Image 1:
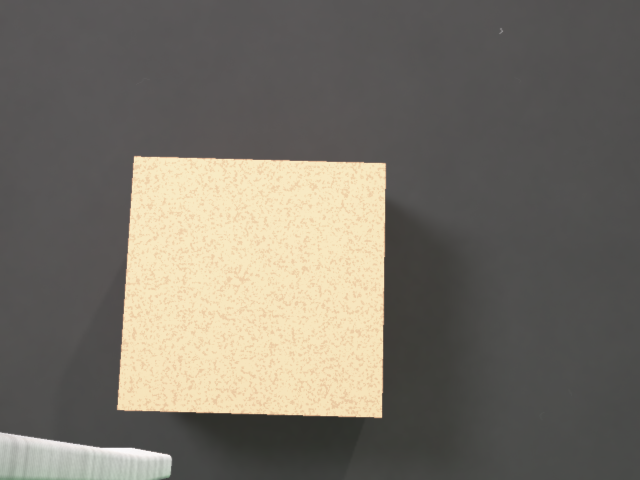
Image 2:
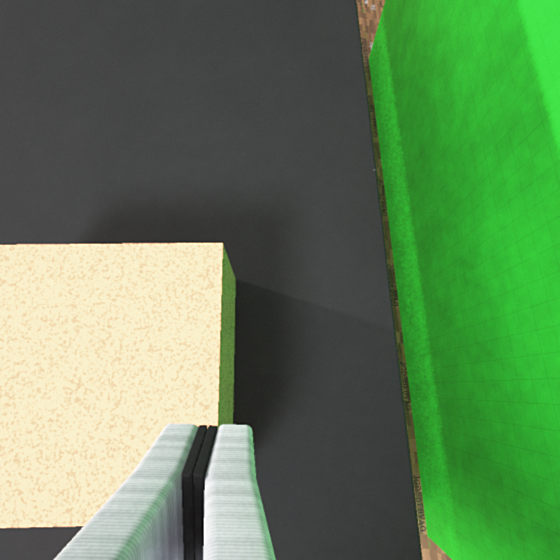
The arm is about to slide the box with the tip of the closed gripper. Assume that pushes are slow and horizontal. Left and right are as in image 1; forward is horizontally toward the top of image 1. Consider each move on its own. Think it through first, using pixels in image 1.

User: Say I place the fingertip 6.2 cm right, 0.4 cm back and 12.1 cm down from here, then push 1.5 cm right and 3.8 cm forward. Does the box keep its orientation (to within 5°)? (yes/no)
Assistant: Center of mass: (260, 287)
Path: (309, 440) to (335, 373)
Looking along the push, its line passes 6.2 cm right of the center of mass.
Pushing on the right turns it counterclockwise.
Answer: no

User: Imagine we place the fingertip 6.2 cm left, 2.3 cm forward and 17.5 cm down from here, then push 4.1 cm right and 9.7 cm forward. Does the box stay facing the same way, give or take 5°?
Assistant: Center of mass: (260, 287)
Path: (122, 384) to (188, 240)
Looking along the push, its line passes 6.1 cm left of the center of mass.
Pushing on the left turns it clockwise.
Answer: No.

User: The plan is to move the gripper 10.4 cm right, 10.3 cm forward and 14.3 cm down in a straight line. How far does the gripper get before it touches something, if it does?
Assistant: Path of the gripper's tip: (146, 479) to (375, 259)
Height above the table: 18.4 cm to 4.2 cm
After 14.6 cm, a finger hits the box at (310, 309).
Answer: About 14.6 cm
